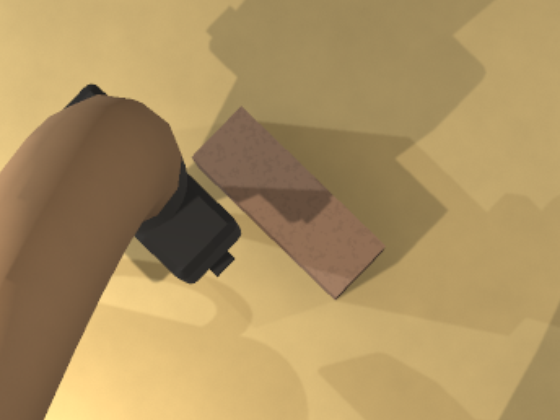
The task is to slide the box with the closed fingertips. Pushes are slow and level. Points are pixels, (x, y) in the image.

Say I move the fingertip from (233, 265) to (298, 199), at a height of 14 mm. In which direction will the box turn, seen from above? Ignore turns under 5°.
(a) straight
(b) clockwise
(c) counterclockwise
a
